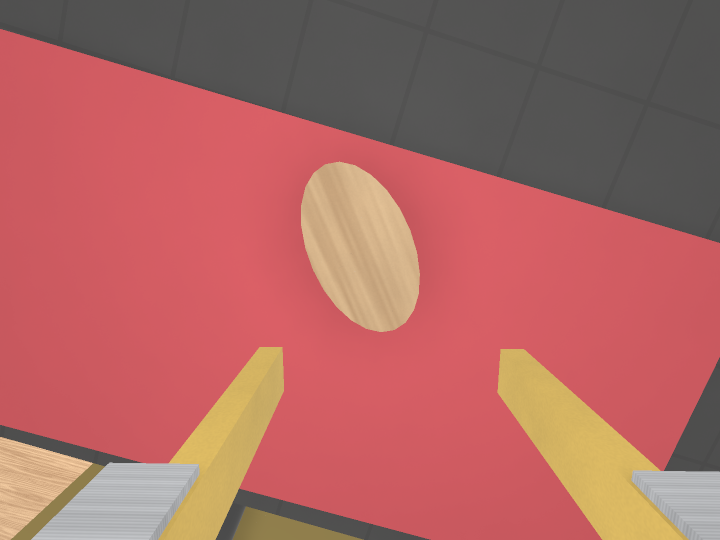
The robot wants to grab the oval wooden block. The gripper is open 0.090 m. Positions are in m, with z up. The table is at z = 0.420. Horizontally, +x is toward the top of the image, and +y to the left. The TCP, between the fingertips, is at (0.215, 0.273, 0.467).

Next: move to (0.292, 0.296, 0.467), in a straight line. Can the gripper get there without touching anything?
Yes

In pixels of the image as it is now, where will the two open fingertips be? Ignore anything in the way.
(217, 181) and (450, 181)

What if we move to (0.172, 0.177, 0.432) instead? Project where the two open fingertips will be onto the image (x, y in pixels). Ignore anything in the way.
(480, 415) and (650, 417)
